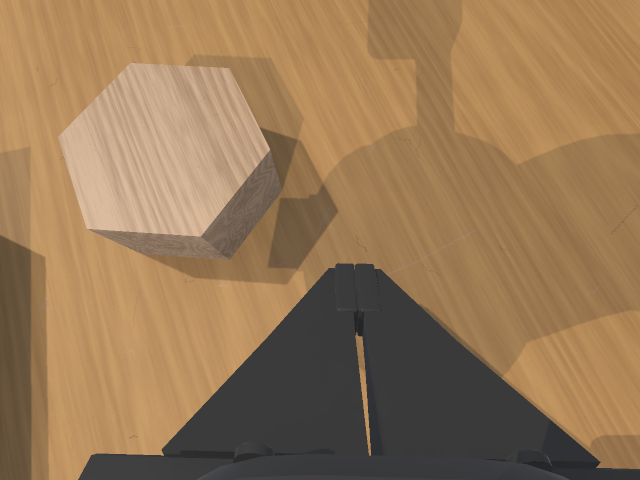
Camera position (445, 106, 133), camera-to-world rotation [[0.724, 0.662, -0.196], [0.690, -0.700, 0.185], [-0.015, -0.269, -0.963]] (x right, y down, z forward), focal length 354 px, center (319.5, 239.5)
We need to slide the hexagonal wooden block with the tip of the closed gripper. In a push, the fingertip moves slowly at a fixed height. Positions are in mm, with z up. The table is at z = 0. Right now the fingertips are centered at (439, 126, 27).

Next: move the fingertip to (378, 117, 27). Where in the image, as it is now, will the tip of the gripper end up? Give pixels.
(202, 170)

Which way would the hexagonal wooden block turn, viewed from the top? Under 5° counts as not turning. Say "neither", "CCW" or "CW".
neither

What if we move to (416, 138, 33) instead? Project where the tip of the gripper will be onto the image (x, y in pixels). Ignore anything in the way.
(327, 193)

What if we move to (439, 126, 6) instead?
(349, 285)

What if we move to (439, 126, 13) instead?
(350, 282)
